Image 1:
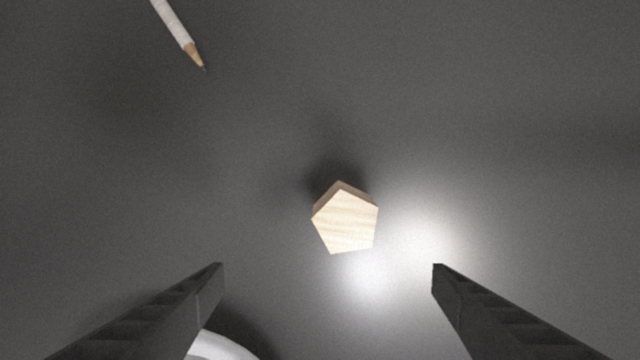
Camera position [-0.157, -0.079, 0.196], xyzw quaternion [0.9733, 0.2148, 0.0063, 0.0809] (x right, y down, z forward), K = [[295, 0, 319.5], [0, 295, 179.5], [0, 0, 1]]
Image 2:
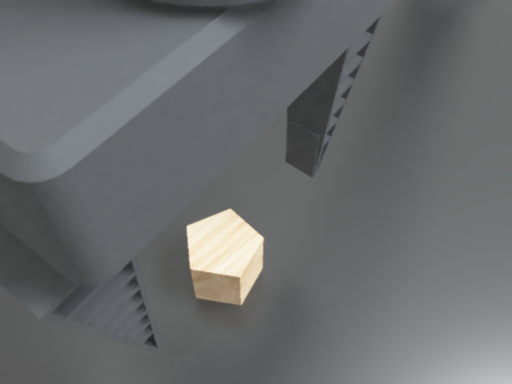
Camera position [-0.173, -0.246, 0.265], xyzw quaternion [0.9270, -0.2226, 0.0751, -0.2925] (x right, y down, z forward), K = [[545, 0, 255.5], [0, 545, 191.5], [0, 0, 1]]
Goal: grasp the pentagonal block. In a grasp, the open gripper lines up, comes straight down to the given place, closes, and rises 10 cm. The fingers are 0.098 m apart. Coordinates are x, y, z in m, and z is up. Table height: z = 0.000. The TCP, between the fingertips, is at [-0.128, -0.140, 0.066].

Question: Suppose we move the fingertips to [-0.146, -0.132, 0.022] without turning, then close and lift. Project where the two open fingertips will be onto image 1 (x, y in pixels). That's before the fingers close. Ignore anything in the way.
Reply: [227, 219] and [386, 219]

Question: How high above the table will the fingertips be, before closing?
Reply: 0.022 m

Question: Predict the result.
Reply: It's held firmly, and lifts cleanly.
